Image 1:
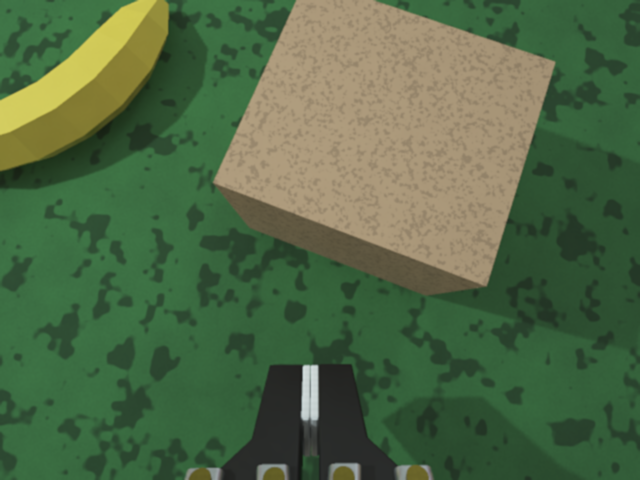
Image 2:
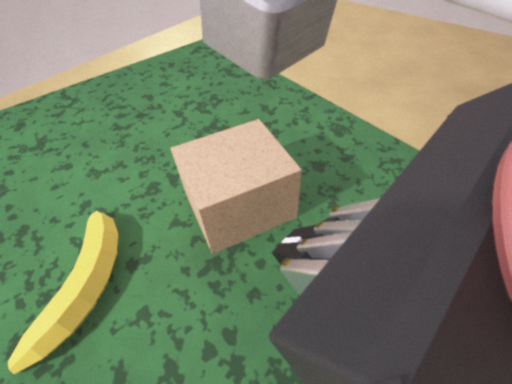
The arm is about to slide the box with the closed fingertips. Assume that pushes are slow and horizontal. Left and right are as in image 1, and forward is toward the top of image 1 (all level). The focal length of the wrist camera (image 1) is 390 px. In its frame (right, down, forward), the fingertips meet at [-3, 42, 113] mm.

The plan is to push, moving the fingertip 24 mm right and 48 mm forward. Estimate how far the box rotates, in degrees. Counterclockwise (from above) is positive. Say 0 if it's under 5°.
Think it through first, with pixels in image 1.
The push goes from [311, 383] to [390, 222].
In image 1, it goes mostly up.
The center of mass is at [375, 159]. Projected to the push's height, it's at [378, 151].
The push's line passes right of the center of mass.
Pushing up, right of the center of mass, turns it counterclockwise.
Answer: 17
